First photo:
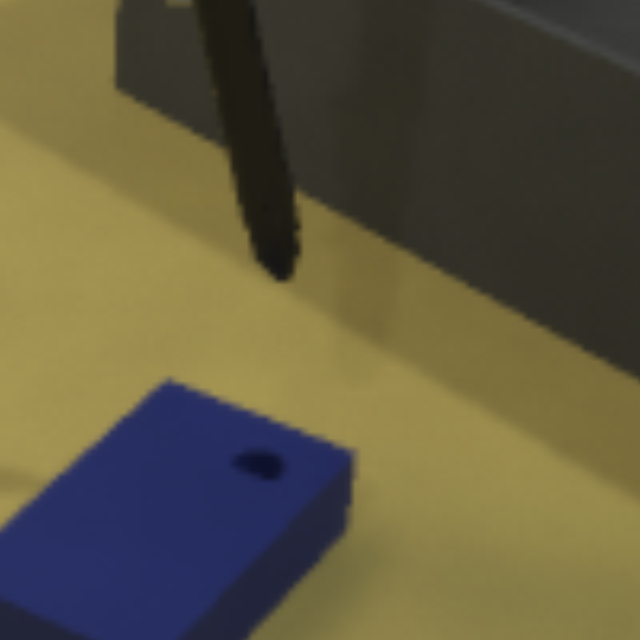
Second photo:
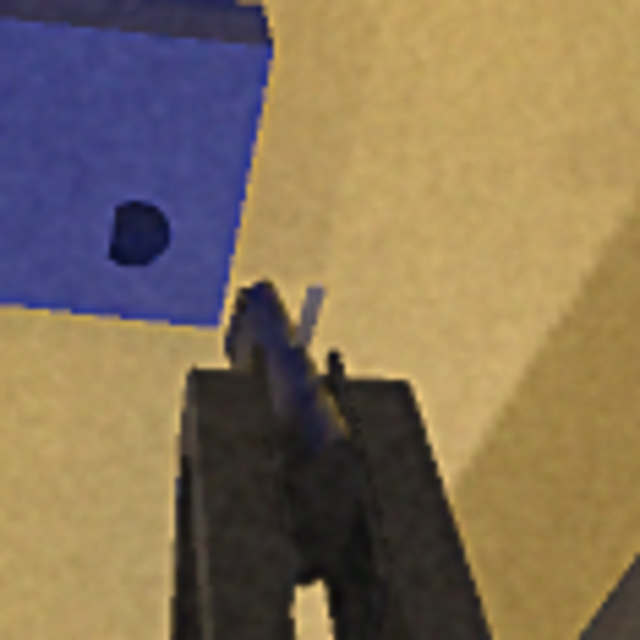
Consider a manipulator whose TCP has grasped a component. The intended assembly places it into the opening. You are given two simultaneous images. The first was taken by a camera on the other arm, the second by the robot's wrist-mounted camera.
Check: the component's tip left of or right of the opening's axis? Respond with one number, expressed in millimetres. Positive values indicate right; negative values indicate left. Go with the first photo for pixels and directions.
0.7
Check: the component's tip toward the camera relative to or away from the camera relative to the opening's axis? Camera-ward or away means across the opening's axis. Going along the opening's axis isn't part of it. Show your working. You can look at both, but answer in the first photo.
The first photo: leading end at (282, 278), opening at (258, 465)
The second photo: leading end at (247, 314), opening at (134, 235)
Let g be the gap along the axis, d the offset away from the first photo's camera, and s the offset to the right in the first photo
s ≈ 0.7 mm
In the first photo it looks 22.4 mm out along the axis: 0.8 g + 0.6 d = 22.4
In the second photo it looks 8.8 mm across the axis (right is positive): 0.96 d + 0.27 s = 8.8
Solving: g = 21.3 mm, d = 9.0 mm
Final answer: Away
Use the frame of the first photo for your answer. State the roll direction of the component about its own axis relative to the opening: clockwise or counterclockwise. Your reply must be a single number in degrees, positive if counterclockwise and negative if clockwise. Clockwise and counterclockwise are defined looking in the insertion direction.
-6
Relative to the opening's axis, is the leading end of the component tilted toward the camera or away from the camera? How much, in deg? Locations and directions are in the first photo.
Toward, 5 degrees
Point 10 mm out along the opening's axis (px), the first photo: (265, 398)
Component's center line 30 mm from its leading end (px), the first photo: (231, 44)
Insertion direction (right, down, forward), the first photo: [-0.01, 0.78, 0.62]
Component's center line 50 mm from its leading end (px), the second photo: (303, 459)
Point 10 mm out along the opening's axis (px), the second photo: (136, 281)
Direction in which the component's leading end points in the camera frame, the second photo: [0.11, -0.28, 0.95]
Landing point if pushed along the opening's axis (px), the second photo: (232, 211)
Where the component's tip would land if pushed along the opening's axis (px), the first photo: (268, 422)
